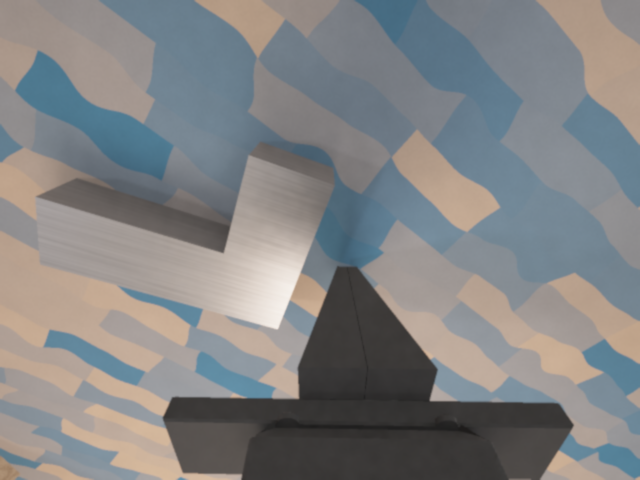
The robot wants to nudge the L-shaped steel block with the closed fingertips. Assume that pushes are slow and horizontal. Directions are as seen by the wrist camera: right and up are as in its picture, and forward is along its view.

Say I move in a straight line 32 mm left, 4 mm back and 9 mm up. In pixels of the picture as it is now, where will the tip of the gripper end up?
[269, 258]

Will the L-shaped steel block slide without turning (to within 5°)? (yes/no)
yes

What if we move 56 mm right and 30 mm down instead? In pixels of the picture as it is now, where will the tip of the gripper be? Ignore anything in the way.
[480, 350]

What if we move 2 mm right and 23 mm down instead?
[350, 333]

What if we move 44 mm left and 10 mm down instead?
[240, 303]

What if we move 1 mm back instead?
[346, 278]
